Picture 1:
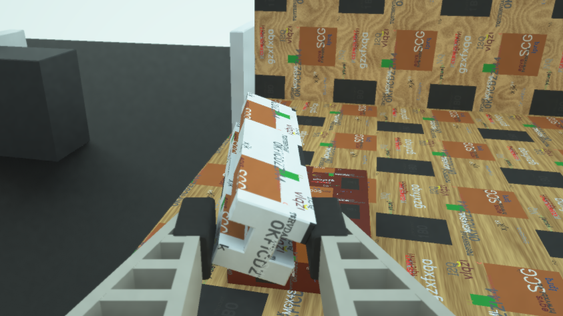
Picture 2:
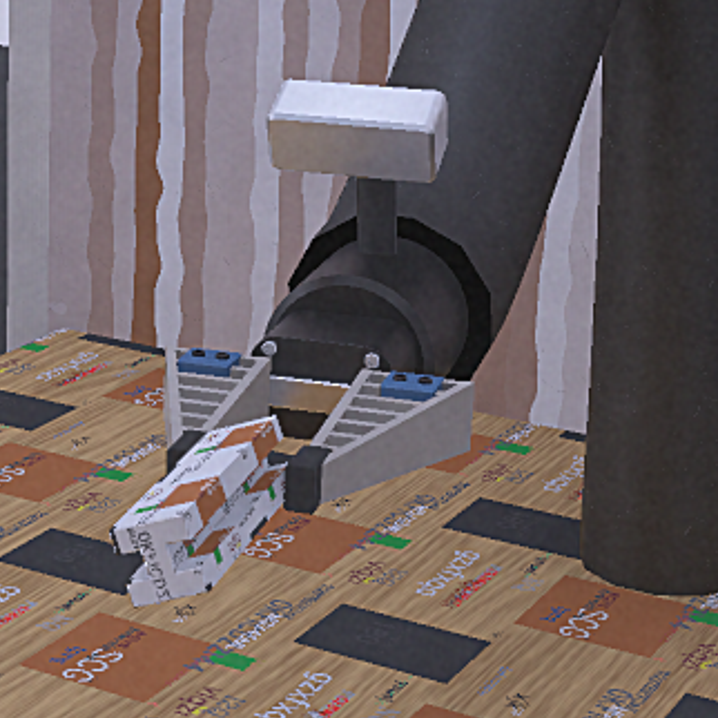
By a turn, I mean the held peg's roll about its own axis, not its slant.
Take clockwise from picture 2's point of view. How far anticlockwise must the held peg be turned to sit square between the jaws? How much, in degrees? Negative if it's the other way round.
-21
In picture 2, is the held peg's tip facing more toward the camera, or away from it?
toward
